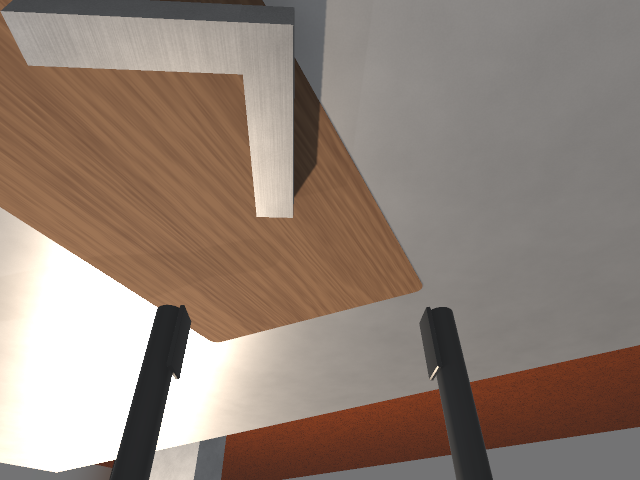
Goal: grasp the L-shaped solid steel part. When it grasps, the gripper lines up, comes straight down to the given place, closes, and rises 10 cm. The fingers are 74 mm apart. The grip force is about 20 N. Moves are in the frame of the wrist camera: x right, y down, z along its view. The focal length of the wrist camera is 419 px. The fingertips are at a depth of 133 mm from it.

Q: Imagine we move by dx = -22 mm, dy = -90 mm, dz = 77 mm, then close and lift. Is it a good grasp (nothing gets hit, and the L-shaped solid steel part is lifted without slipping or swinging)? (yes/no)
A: yes

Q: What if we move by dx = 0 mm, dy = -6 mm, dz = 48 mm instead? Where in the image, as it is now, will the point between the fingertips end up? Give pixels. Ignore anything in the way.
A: (310, 280)

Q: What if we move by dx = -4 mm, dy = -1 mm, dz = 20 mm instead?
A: (296, 301)

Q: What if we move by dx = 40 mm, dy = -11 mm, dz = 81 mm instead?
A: (389, 264)

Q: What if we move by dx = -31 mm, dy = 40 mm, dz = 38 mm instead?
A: (232, 395)
